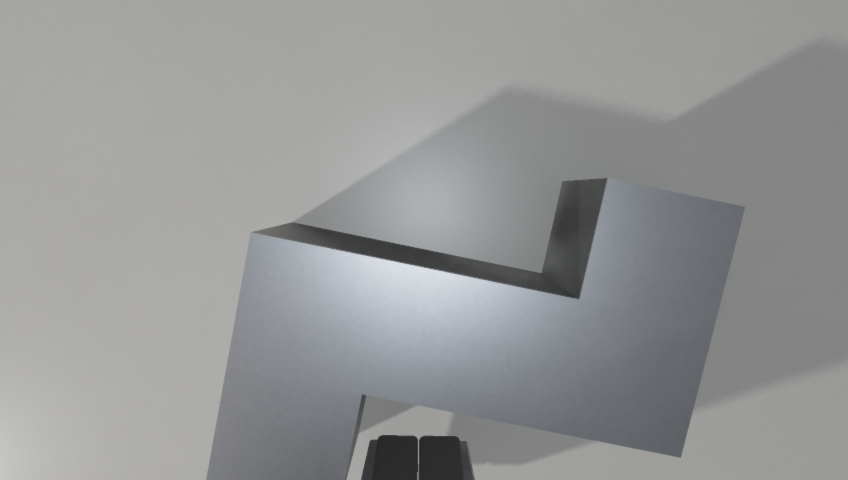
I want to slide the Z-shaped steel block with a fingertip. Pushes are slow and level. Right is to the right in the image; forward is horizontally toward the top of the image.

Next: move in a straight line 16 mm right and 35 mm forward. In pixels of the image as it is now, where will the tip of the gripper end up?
[490, 326]

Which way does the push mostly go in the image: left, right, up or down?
up

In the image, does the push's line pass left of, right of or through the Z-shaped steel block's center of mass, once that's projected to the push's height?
Right of it

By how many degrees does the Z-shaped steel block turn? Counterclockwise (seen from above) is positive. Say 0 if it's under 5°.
11

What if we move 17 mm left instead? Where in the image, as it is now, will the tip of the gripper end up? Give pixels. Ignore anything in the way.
[341, 477]
